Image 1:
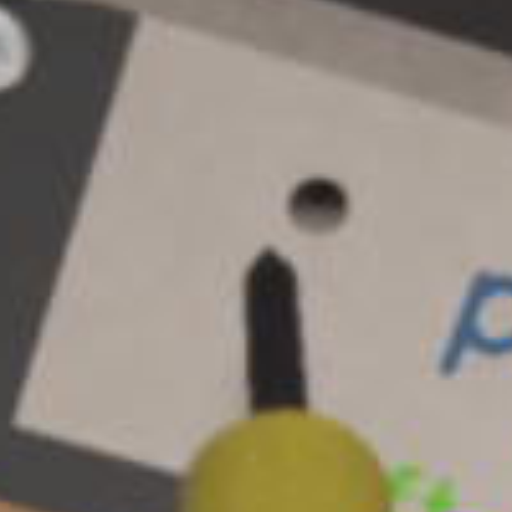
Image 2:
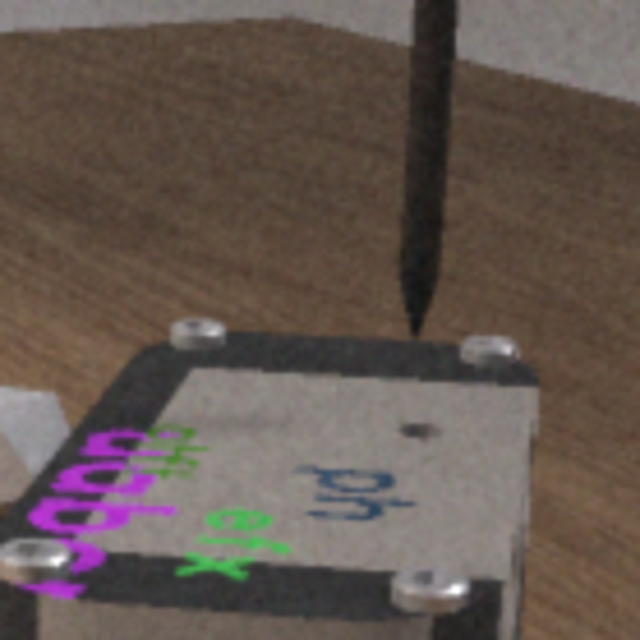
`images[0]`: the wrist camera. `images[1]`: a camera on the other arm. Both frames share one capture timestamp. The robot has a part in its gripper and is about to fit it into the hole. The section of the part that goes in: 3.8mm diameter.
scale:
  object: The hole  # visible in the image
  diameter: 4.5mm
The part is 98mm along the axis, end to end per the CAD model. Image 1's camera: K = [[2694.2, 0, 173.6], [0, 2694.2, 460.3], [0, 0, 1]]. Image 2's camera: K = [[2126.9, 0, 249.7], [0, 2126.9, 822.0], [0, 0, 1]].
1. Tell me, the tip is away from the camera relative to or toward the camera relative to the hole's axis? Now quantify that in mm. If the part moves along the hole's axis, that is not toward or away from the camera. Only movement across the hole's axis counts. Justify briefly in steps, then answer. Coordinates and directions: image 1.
Image 1: tip at (268, 249), hole at (318, 206)
Image 2: tip at (415, 338), hole at (421, 431)
Let g be the gap along the axis, d the offset away from image 1's camera, and s the offset to the right in image 1
s ≈ -3.5 mm
In image 1 it looks 3.1 mm out along the axis: 0.38 g + 0.93 d + 0.02 s = 3.1
In image 2 it looks 8.4 mm out along the axis: 0.96 g - 0.06 d - 0.29 s = 8.4
Solving: g = 7.7 mm, d = 0.3 mm
So: 0.3 mm away
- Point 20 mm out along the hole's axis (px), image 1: (316, 319)
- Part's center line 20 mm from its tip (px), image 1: (276, 370)
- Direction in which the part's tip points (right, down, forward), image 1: [0.01, -0.46, 0.89]
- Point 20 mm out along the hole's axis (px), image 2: (432, 210)
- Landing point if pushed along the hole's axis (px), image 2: (411, 420)
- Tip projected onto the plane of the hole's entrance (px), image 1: (270, 208)

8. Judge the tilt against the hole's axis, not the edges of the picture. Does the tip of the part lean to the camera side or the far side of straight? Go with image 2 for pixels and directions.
It leans to the far side, by 3°.

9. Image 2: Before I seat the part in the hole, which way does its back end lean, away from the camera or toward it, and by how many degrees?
Toward the camera, by 3 degrees.
